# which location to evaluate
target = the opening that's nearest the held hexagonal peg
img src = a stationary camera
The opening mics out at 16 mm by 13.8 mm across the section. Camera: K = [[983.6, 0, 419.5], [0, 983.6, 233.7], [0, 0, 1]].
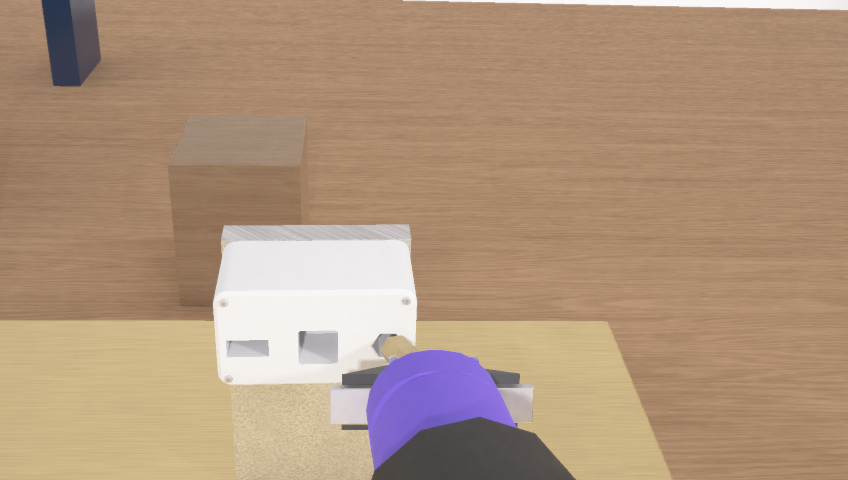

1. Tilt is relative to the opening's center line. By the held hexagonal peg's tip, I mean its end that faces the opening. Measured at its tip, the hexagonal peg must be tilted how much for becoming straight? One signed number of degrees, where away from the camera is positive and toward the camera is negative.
-11°
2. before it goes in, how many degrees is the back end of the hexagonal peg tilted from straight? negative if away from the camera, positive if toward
+11°
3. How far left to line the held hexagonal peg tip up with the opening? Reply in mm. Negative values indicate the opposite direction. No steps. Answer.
3.2
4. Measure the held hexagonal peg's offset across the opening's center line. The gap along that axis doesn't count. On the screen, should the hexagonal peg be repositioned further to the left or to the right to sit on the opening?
It should be repositioned further to the left.
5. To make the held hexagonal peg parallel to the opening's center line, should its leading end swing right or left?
right
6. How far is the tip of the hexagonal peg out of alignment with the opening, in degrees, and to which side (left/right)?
18 degrees, left
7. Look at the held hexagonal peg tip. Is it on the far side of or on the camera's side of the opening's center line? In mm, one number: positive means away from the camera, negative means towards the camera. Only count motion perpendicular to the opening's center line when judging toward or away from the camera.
-0.6
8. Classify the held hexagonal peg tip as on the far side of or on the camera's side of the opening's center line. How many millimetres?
camera's side, 0.6 mm
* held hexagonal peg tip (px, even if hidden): (394, 348)
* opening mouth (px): (387, 346)
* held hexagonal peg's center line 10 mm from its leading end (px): (401, 355)
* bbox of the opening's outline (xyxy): [372, 334, 402, 357]
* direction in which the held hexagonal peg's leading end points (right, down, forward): [-0.38, -0.23, 0.90]
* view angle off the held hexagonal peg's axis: 29 deg
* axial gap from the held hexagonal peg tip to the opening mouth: 3.4 mm
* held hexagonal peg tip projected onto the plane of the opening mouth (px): (393, 344)
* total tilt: 21 deg
